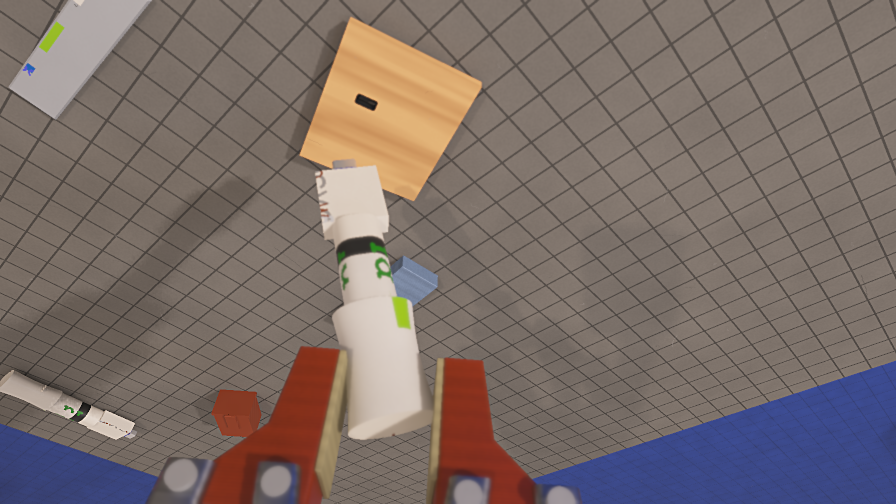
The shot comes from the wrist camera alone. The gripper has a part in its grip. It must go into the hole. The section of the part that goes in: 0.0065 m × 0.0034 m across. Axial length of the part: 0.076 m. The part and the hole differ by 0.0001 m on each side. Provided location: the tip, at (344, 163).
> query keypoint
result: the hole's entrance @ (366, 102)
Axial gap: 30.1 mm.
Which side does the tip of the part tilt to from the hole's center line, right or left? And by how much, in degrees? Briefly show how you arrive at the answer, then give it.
Tip at (344, 163)
50 mm back along its center line: (372, 311)
If it were straight, that would be at (306, 300)
The difference has a component of 67.7 px right
At about 4.67 px/mm, that's 67.7 / 4.67 = 14.5 mm
Its back end leans asin(14.5 / 50) = 17° that way, so its tip points left
Answer: Left, 17°
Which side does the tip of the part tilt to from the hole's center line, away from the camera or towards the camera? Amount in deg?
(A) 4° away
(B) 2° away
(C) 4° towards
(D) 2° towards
D
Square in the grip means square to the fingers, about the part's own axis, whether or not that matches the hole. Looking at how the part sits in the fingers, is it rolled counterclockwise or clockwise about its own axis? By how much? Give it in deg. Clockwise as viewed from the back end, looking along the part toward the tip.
Clockwise, 1°
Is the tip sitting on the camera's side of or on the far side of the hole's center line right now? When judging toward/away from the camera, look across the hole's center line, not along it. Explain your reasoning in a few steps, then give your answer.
Tip at (344, 163), hole at (366, 102)
Gap along the axis ≈ 30.1 mm
Pushed straight in, it lands at (358, 109)
Its miss has a component of 9.2 px away from the camera
Scale that way ≈ 2.77 px/mm
Offset = 9.2 / 2.77 = 3.3 mm
Answer: Far side
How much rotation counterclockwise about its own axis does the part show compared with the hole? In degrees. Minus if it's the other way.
22
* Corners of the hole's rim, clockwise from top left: (358, 93), (378, 102), (374, 111), (354, 102)
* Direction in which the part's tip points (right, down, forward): [-0.25, -0.76, 0.60]
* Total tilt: 17°
